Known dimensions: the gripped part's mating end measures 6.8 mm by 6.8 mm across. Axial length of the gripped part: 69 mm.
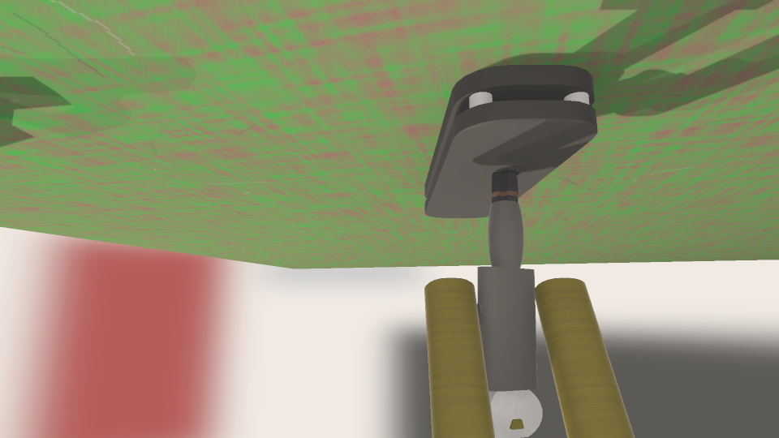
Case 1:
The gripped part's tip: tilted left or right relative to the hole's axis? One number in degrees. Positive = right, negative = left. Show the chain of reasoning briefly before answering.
Tip at (504, 176)
50 mm back along its center line: (507, 358)
If it were straight, that would be at (514, 358)
The difference has a component of 6.7 px left
At about 3.94 px/mm, that's 6.7 / 3.94 = 1.7 mm
Its rear end leans asin(1.7 / 50) = 2° that way, so its tip points right
=> +2
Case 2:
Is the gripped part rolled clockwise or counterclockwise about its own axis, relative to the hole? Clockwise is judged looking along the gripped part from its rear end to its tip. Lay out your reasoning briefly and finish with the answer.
Across its tip, its midline runs from (494, 174) to (514, 178)
Matched to the hole, that would run from (492, 175) to (516, 176)
So it's rolled about 22° clockwise
=> clockwise
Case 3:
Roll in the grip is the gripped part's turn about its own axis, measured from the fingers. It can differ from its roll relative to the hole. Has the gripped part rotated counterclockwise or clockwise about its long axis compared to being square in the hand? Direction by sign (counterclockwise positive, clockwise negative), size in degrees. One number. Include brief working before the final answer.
Across its tip, its midline runs from (494, 174) to (514, 178)
Square in the fingers, that would run from (492, 175) to (516, 176)
So it's rolled about 22° clockwise
=> -22
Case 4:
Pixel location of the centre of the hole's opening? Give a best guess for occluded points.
(506, 173)
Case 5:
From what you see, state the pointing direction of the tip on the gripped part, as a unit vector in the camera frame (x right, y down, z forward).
[0.04, -0.98, 0.19]
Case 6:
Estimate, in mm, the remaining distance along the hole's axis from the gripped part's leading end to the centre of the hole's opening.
1.4 mm
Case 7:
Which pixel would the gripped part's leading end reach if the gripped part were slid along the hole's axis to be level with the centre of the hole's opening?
(504, 171)
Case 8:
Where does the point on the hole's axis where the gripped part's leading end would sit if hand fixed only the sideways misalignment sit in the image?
(506, 178)
